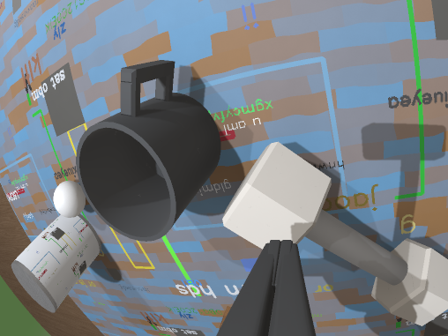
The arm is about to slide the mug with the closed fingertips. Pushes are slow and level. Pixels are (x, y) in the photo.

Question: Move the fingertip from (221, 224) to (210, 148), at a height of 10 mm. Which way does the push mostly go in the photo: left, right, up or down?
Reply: up

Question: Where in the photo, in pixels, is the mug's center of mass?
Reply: (156, 149)

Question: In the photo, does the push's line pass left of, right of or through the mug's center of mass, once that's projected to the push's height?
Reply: Right of it

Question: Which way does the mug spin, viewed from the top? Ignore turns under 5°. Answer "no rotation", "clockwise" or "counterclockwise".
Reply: counterclockwise
